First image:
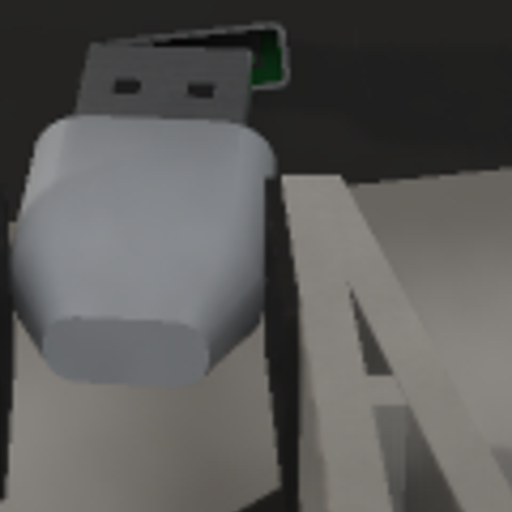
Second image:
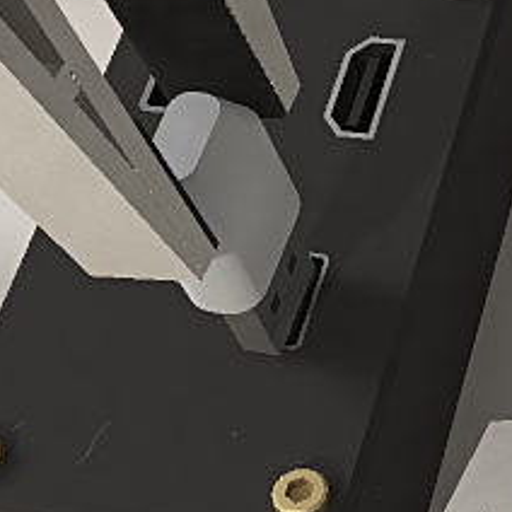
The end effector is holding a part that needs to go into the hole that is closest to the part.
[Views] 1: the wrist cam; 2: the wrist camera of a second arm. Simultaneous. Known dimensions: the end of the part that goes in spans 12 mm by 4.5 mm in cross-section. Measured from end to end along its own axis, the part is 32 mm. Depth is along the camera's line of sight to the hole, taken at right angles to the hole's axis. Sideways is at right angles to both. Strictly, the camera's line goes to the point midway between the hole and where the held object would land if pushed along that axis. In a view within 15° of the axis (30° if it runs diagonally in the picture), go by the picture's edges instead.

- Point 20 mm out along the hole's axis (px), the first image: (207, 238)
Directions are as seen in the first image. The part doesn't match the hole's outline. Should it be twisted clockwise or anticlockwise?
anticlockwise
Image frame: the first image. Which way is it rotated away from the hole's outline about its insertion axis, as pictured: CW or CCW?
CW
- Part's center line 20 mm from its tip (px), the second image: (221, 205)
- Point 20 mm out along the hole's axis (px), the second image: (247, 180)
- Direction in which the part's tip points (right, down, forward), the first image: [0.11, -0.60, 0.79]
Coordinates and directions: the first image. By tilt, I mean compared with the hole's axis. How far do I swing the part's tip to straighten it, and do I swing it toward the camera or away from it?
2.6°, toward the camera
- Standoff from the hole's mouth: 0.9 mm
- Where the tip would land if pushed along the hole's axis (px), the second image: (282, 312)
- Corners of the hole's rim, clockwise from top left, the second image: (283, 253), (325, 257), (296, 346), (252, 342)
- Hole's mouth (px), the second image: (289, 299)
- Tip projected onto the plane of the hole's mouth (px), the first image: (170, 63)
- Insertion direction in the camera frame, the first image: [-0.01, -0.64, 0.77]
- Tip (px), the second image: (280, 307)
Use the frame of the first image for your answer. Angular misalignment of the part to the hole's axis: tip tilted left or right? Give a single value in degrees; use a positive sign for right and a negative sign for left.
6.7
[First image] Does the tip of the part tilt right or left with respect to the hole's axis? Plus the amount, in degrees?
6.7° right
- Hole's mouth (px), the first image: (196, 63)
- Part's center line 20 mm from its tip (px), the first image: (144, 236)
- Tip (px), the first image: (171, 70)
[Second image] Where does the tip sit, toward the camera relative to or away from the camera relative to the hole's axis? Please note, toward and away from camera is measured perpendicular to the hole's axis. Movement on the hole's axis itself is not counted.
Toward
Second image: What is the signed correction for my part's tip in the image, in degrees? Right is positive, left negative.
-5.9°
